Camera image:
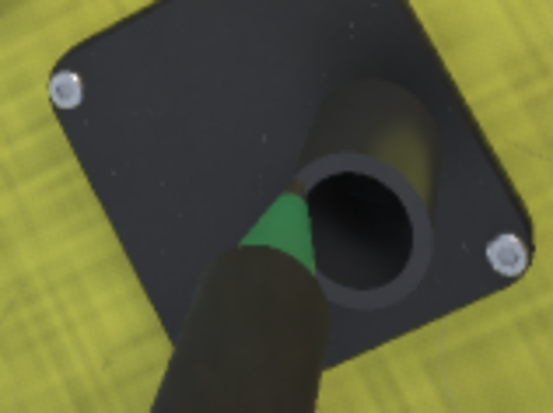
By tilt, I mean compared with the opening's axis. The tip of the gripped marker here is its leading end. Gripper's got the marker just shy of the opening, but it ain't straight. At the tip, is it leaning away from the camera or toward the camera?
Toward

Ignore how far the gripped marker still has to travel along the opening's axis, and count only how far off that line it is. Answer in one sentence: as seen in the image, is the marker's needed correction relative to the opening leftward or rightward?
Its needed correction is rightward.

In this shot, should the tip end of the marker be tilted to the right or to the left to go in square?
It should be tilted to the right.

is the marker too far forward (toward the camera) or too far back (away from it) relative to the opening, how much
too far forward, 5.1 mm

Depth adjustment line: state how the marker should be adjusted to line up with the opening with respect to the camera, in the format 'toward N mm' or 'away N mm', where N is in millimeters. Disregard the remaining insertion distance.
away 5.1 mm
